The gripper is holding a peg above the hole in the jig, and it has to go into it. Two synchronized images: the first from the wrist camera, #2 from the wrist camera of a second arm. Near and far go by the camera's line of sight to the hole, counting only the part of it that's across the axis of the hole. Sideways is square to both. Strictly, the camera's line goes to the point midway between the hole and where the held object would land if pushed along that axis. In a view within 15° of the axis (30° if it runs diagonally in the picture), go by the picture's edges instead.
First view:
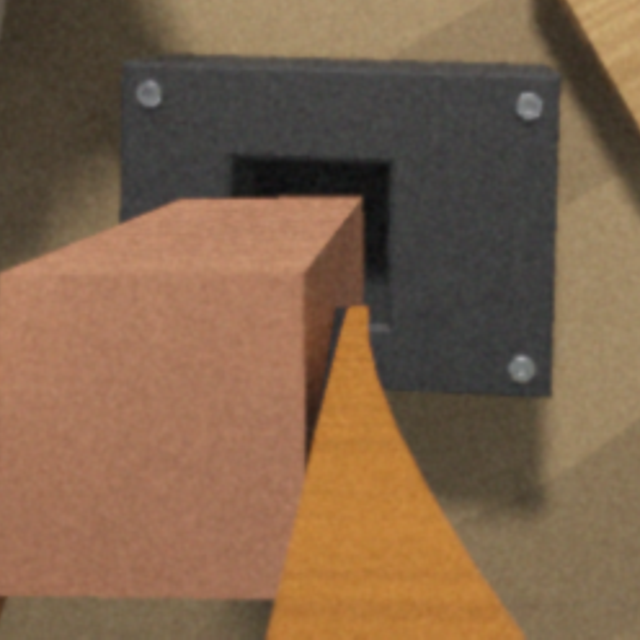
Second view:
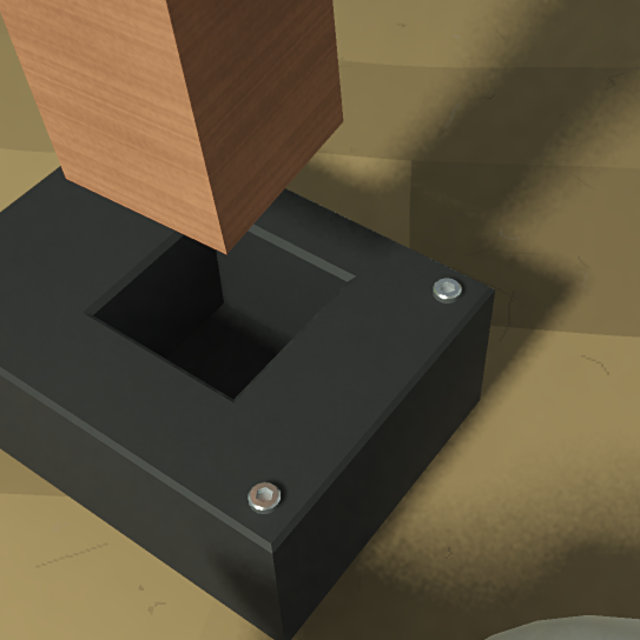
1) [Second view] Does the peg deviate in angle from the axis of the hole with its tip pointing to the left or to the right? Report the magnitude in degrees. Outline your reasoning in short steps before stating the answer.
Tip at [205, 149]
20 mm back along its center line: [177, 29]
If it were straight, that would be at [186, 21]
The difference has a component of 10.7 px to the left
At about 8.36 px/mm, that's 10.7 / 8.36 = 1.3 mm
Its tail end leans asin(1.3 / 20) = 4° that way, so its tip points to the right
Answer: 4 degrees right
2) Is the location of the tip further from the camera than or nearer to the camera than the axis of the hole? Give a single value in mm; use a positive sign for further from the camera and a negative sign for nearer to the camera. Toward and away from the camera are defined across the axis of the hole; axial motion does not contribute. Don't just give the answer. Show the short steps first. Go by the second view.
The second view: tip at [205, 149], hole at [220, 294]
The first view: tip at [271, 292], hole at [308, 242]
Let g be the gap along the axis, d the offset away from the second view's camera, and s the offset to the right in the second view
s ≈ 1.0 mm
In the second view it looks 19.6 mm out along the axis: 0.68 g + 0.73 d = 19.6
In the first view it looks -1.0 mm across the axis (right is positive): 0.96 d - 0.27 s = -1.0
Solving: g = 29.6 mm, d = -0.8 mm
Answer: -0.8
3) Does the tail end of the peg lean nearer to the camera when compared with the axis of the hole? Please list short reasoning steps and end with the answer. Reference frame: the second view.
If it were straight, the peg would be seen about 50° from end-on
It's seen about 47° from end-on
Its tail end leans 50 - 47 = 3° nearer to the camera, so its tip points further from the camera
Answer: Yes
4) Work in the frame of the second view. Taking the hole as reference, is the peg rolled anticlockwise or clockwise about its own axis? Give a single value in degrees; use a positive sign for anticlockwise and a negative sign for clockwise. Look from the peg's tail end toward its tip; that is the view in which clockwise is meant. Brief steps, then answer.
Across its tip, its midline runs from [143, 215] to [263, 89]
Matched to the hole, that would run from [139, 213] to [266, 91]
So it's rolled about 3° anticlockwise
Answer: 3
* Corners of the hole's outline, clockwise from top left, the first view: [230, 158], [390, 164], [386, 326], [226, 318]
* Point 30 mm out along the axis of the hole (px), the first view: [279, 292]
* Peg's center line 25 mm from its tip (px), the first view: [235, 333]
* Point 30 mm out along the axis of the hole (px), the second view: [197, 145]
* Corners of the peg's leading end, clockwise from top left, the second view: [65, 178], [187, 60], [343, 121], [226, 254]
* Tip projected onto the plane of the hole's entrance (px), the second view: [227, 297]
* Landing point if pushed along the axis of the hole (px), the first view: [301, 242]
